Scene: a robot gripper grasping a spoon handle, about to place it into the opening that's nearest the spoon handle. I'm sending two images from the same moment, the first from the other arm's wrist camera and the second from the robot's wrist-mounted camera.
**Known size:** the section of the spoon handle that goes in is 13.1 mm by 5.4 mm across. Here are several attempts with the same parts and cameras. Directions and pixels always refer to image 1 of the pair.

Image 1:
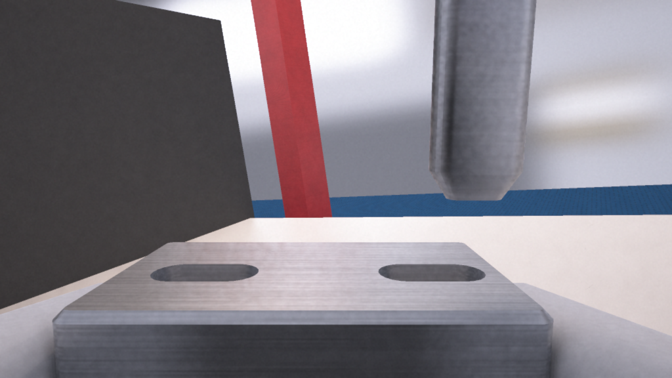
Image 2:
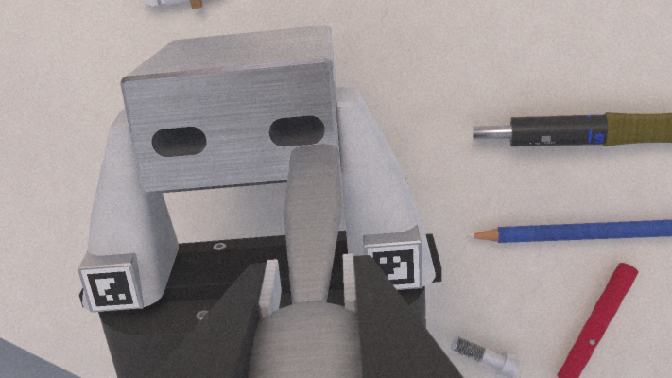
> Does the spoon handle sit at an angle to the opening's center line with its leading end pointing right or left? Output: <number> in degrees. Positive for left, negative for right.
+1

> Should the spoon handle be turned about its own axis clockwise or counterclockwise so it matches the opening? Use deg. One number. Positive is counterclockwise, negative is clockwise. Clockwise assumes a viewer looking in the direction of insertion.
0

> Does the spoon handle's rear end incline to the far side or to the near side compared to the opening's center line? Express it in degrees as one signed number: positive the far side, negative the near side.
-3

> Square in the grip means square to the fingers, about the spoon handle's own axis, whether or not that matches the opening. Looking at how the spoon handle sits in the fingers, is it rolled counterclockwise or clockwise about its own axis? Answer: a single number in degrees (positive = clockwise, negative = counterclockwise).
0

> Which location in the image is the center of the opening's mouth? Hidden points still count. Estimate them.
[431, 272]

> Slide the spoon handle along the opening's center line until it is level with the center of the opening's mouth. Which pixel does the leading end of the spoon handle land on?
[470, 277]

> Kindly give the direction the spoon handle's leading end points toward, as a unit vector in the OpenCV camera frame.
[0.00, 0.98, 0.18]

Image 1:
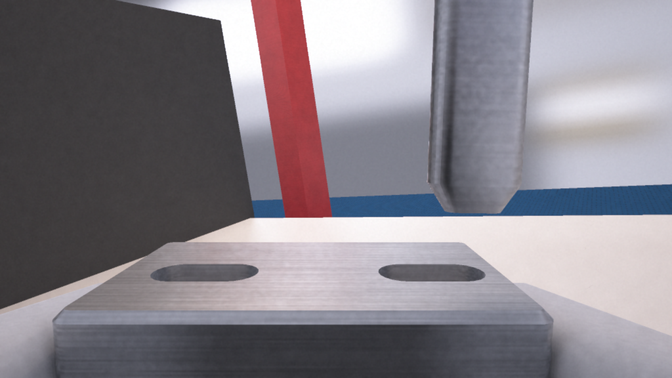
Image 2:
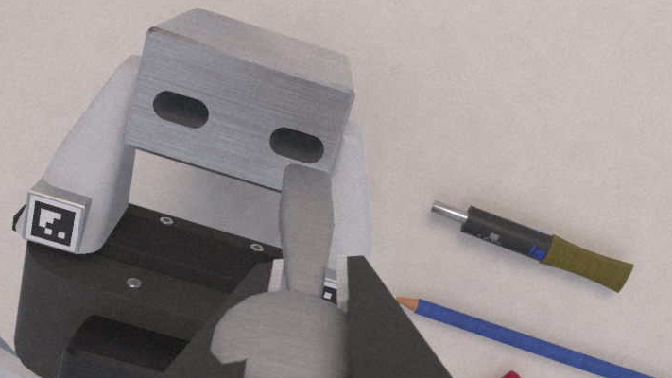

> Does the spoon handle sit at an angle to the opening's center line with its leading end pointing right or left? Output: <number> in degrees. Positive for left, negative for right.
+1

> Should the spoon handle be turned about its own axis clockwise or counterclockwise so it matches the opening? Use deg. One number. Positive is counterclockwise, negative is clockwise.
-3

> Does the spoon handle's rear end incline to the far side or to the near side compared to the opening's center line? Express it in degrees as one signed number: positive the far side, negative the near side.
+1

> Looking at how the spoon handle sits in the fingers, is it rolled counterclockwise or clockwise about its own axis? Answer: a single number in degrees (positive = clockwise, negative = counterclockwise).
+20

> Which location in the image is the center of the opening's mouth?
[431, 272]

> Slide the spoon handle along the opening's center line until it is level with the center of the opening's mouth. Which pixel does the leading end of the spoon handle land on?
[469, 280]

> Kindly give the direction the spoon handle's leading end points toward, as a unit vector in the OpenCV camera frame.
[-0.02, 0.99, 0.10]

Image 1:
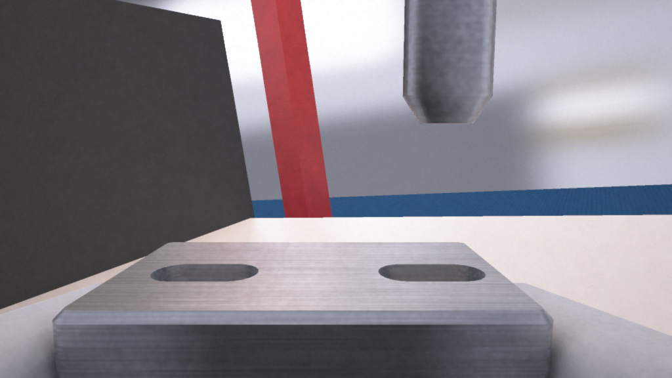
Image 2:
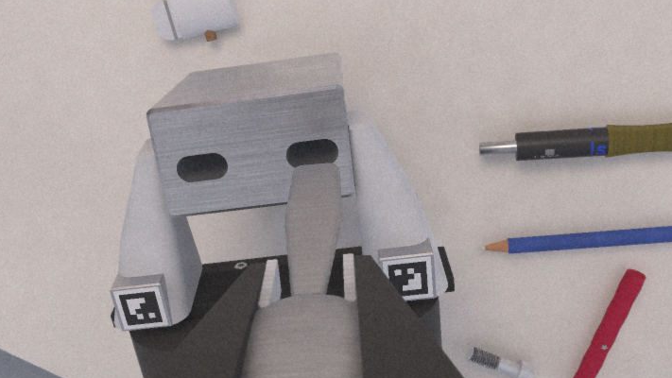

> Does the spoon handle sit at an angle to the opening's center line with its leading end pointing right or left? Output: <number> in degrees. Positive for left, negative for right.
0

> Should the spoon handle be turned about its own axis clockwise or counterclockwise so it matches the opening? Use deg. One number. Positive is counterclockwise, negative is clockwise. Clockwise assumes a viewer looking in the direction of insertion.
+2

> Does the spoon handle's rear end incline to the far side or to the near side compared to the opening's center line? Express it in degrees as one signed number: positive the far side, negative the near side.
0

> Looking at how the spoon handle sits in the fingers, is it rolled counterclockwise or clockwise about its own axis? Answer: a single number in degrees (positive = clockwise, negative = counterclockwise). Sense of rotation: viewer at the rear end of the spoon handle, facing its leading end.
0

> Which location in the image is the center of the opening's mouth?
[431, 272]

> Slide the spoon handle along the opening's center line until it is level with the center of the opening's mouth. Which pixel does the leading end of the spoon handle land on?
[441, 269]

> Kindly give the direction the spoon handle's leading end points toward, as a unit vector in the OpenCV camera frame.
[0.00, 0.99, 0.12]
